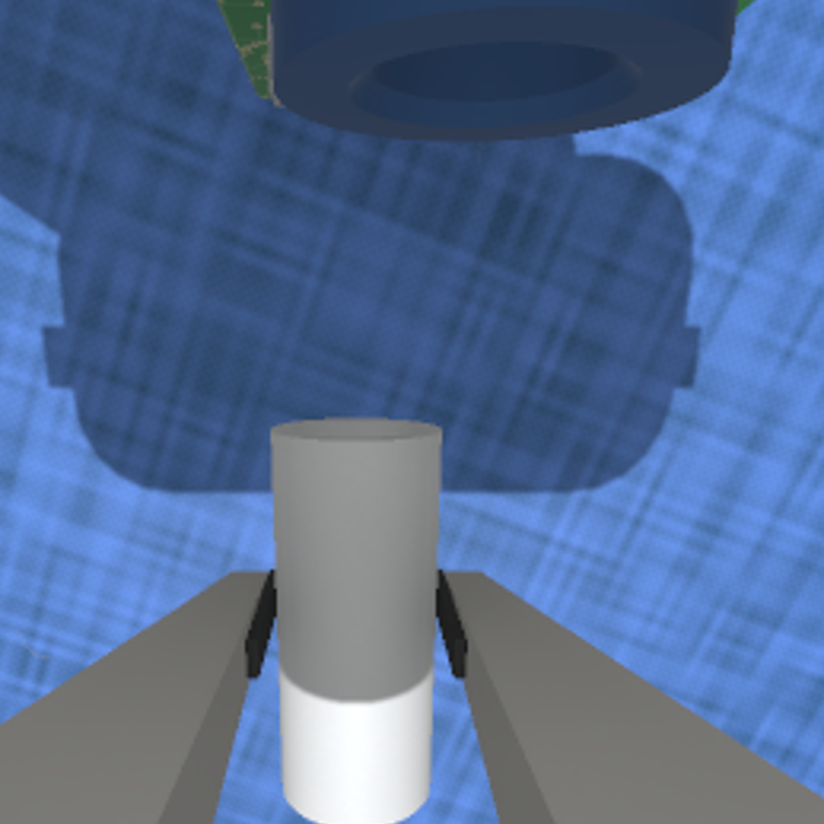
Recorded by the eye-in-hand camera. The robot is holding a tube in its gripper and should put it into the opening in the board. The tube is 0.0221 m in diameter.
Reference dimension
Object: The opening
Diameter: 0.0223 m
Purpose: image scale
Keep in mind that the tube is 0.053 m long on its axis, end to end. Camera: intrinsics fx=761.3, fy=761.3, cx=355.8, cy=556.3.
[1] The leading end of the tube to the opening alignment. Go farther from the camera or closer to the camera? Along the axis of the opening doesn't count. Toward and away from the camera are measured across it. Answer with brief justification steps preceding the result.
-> Tip at [356, 428], opening at [490, 92]
Gap along the axis ≈ 33.3 mm
Pushed straight in, it lands at [356, 142]
Its miss has a component of 46.8 px farther from the camera
Scale that way ≈ 2.44 px/mm
Offset = 46.8 / 2.44 = 19.2 mm
Answer: Closer

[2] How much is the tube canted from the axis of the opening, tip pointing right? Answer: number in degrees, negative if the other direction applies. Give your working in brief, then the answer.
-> Tip at [356, 428]
50 mm back along its center line: [356, 765]
If it were straight, that would be at [356, 765]
The difference has a component of 0.0 px left
At about 6.7 px/mm, that's 0.0 / 6.7 = 0.0 mm
Its tail end leans asin(0.0 / 50) = 0° that way
Answer: 0
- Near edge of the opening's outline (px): [505, 50]
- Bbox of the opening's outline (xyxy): [370, 51, 618, 122]
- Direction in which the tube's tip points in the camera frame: [0.00, -0.96, -0.29]
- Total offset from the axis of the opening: 23.6 mm
